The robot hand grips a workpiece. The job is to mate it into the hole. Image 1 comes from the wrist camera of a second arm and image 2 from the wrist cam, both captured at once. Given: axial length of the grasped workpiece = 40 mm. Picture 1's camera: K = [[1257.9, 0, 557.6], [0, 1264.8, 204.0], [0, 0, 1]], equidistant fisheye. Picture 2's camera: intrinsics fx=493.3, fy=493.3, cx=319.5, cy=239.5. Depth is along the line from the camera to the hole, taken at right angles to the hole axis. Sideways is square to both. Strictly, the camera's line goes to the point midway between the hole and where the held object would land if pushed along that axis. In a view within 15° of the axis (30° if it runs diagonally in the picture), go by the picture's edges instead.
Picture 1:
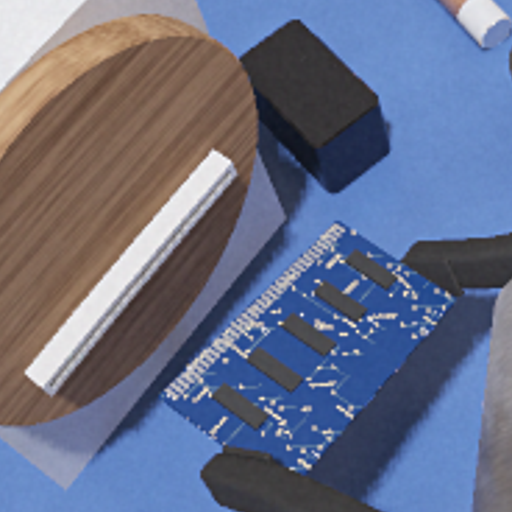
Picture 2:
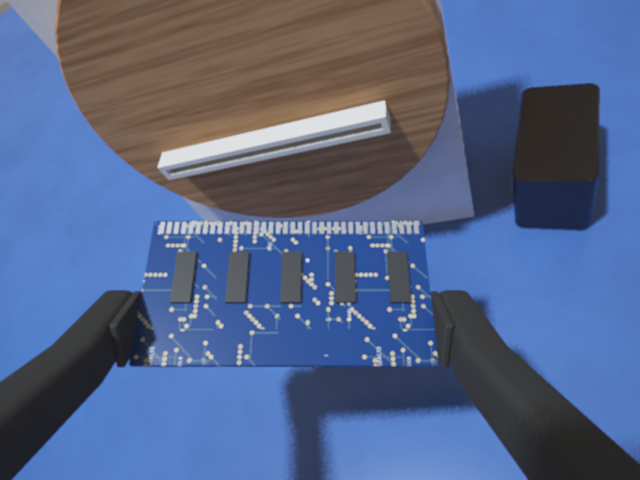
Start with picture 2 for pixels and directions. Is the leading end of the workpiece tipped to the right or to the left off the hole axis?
left
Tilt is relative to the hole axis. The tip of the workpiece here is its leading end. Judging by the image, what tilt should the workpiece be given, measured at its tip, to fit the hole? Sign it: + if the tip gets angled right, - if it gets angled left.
4°
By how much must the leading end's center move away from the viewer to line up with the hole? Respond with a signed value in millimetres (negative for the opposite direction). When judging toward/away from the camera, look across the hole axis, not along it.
6
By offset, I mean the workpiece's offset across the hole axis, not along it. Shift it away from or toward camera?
Away
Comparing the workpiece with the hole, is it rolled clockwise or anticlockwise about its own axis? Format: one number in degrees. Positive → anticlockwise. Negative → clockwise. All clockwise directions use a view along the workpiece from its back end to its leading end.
-20
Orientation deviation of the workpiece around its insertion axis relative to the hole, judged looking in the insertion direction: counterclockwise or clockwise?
clockwise
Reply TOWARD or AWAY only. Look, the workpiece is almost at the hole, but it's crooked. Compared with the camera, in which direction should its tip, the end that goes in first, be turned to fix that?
AWAY
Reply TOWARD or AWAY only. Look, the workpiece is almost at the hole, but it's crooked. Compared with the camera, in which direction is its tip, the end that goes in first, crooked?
TOWARD
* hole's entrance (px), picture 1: (141, 277)
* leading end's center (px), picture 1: (252, 303)
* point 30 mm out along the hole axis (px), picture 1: (223, 336)
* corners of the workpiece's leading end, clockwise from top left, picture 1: (162, 390), (334, 223), (333, 226), (162, 394)
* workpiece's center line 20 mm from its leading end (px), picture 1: (313, 347)
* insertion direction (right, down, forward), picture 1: [-0.83, -0.48, 0.28]
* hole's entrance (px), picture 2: (267, 151)
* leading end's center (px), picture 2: (288, 222)
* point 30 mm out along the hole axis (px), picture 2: (255, 226)
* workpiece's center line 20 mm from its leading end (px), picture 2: (286, 289)
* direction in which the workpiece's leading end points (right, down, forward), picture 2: [0.00, -0.89, 0.46]
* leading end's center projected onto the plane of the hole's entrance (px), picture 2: (297, 141)
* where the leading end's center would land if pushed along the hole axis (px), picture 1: (166, 244)
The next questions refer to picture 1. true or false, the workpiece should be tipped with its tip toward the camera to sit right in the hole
false
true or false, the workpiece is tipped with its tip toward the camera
true
